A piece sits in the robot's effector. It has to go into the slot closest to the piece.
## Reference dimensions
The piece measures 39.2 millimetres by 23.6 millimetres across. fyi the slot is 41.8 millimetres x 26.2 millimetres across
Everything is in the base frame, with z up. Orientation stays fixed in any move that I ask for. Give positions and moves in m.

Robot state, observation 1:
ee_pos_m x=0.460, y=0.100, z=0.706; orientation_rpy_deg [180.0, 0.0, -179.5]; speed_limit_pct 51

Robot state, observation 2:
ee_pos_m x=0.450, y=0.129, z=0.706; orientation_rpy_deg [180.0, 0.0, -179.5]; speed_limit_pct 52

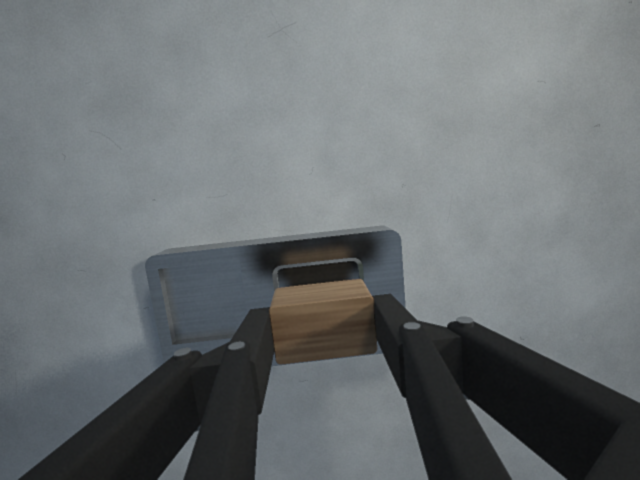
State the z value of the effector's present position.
0.706 m
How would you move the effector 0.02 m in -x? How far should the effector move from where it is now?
x=-0.020, y=0.000, z=0.000
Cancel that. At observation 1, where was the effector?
x=0.460, y=0.100, z=0.706
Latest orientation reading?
[180.0, 0.0, -179.5]
